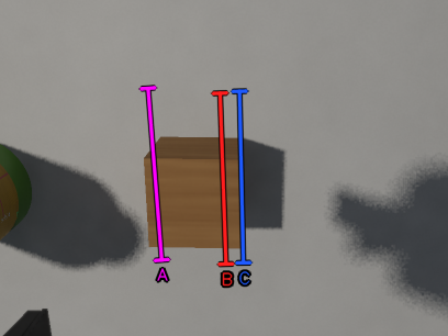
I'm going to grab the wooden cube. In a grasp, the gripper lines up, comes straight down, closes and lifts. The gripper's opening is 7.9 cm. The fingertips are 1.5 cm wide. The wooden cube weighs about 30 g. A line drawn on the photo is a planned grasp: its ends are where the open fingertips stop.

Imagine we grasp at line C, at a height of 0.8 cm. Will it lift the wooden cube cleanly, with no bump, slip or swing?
Yes.
